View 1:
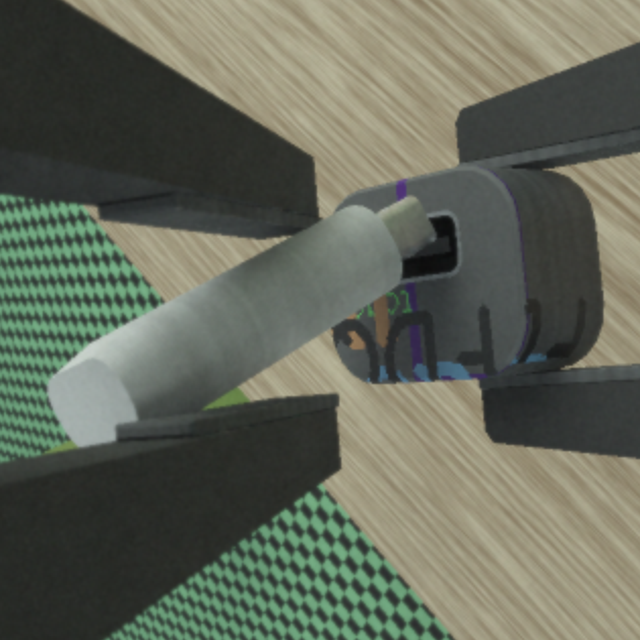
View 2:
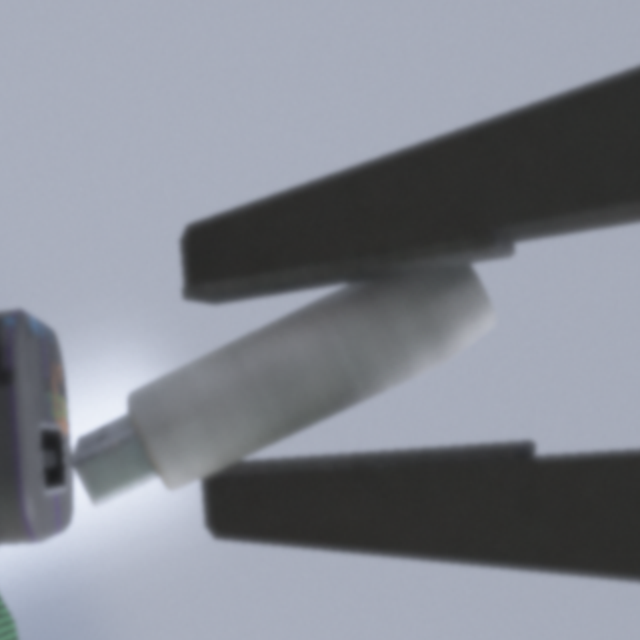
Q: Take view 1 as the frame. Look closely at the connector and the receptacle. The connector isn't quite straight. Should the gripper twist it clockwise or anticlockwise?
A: clockwise
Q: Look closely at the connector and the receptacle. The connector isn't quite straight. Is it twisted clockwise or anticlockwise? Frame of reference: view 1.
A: anticlockwise
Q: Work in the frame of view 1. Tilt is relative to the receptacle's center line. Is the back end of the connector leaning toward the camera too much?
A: Yes
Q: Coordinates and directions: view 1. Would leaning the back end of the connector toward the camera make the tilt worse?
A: Yes
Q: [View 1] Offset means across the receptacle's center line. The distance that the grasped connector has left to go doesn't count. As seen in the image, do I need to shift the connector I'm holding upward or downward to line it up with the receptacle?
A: downward
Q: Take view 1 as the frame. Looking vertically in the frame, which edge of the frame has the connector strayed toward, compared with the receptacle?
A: The top edge
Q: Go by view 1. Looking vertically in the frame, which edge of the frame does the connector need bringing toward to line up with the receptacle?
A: The bottom edge
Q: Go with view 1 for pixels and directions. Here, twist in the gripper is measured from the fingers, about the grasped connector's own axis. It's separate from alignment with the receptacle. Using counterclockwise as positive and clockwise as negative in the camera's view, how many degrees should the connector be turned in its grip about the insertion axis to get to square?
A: -10.7°
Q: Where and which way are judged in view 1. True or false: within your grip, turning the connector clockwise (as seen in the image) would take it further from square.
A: False
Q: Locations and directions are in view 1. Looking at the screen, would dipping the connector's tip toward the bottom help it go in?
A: Yes
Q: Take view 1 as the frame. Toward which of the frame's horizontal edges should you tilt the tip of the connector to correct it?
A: Toward the bottom edge
